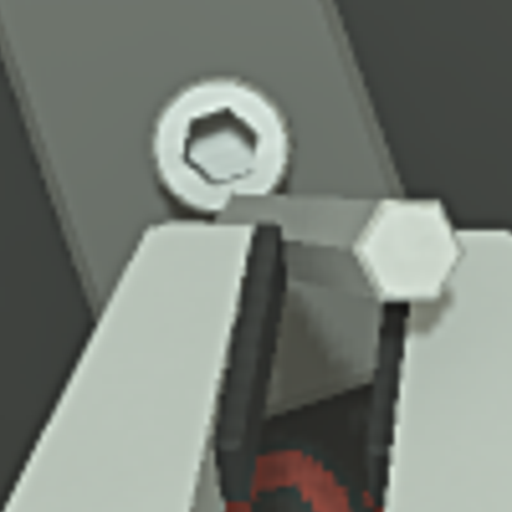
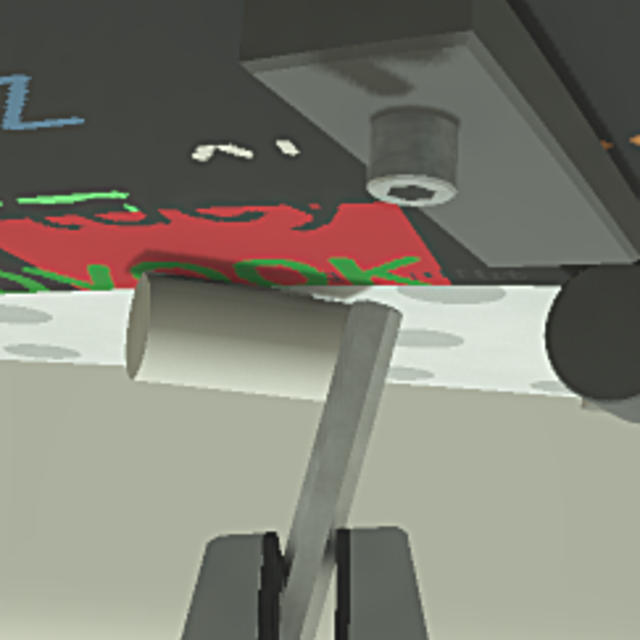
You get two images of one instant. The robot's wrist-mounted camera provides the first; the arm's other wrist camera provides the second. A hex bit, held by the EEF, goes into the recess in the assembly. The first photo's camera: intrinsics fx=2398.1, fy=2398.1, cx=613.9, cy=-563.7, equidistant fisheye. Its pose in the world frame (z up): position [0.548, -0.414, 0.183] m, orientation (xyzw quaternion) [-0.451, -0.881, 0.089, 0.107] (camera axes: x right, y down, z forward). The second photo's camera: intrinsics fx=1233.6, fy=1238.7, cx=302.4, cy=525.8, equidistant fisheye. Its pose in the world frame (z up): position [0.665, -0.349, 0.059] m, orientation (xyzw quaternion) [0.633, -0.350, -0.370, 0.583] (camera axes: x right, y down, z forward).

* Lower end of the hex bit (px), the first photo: [250, 230]
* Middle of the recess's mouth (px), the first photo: [220, 147]
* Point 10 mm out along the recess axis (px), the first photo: [212, 153]
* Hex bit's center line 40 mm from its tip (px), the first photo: [398, 249]
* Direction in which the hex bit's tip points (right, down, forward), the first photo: [-0.32, 0.29, 0.90]
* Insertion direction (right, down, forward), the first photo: [-0.11, 0.25, 0.96]
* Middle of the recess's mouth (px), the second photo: [411, 193]
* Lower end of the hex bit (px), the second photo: [378, 305]
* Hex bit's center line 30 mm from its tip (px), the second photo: [299, 594]
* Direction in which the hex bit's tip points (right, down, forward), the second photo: [0.26, -0.96, -0.03]
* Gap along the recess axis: 13.6 mm
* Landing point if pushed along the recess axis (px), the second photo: [385, 178]
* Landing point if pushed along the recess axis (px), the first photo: [258, 215]
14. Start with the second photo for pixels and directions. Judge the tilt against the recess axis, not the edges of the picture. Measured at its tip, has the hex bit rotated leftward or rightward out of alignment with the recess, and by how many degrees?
Rightward, 12°
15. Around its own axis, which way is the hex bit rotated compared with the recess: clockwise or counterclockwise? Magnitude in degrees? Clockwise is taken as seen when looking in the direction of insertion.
Clockwise, 22°
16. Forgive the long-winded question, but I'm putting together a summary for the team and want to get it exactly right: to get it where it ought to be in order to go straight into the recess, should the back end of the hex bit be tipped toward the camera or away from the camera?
Toward
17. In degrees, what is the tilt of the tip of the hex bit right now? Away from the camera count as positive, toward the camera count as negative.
-4°
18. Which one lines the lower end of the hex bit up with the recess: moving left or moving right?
Right
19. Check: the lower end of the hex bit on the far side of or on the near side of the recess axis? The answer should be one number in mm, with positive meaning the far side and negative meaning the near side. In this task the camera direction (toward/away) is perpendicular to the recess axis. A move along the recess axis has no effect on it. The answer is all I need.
-4.5
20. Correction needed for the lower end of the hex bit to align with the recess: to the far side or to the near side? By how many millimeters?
Far side, 4.5 mm
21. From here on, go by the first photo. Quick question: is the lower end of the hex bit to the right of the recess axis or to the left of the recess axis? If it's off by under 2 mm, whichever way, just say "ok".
Right
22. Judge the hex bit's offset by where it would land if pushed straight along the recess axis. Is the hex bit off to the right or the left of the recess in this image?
The right
